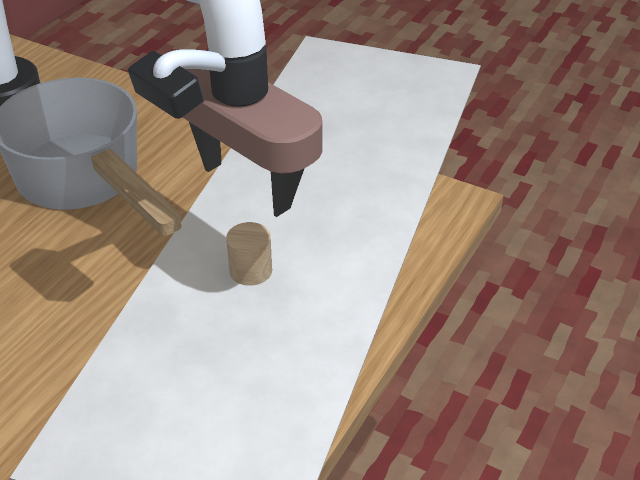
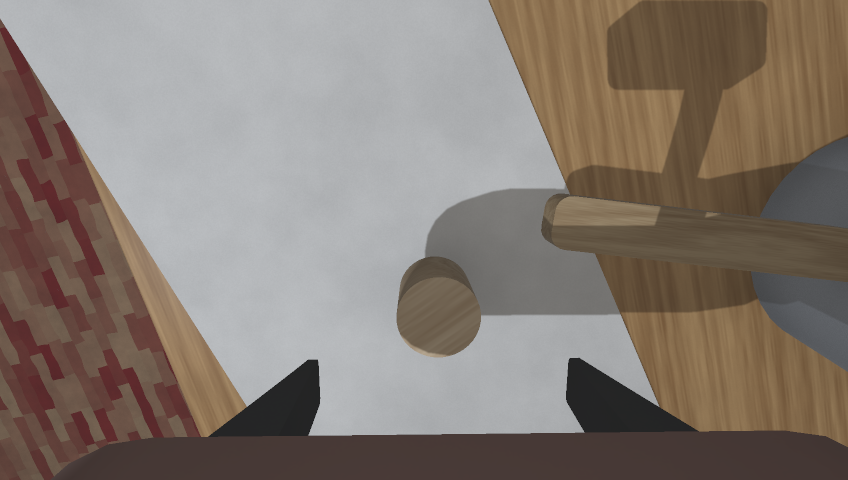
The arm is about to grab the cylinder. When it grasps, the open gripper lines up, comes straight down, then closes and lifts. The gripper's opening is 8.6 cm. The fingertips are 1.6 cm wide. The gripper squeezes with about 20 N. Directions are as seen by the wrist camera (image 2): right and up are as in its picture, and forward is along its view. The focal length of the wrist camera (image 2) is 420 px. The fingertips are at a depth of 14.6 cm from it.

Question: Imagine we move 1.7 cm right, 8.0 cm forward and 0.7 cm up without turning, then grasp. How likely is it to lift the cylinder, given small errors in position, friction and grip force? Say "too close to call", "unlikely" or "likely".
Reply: likely

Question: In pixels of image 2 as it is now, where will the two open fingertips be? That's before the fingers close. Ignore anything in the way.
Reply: [387, 316] and [547, 316]
